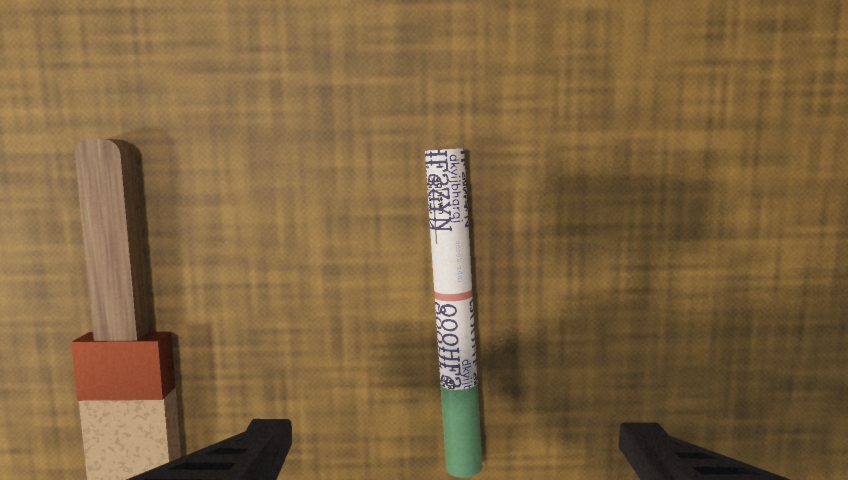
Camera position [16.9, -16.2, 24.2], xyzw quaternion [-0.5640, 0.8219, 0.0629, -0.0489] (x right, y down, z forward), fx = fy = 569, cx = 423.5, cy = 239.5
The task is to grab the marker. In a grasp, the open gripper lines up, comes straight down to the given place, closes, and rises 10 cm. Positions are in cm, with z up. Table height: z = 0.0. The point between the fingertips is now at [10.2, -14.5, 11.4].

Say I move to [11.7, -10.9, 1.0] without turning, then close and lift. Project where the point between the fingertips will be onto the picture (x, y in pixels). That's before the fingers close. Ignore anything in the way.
[346, 309]

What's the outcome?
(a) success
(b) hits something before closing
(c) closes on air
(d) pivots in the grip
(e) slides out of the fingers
b

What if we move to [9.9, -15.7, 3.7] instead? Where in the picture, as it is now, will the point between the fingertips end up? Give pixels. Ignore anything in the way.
[475, 330]

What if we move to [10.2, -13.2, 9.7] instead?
[404, 421]

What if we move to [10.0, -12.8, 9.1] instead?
[395, 421]
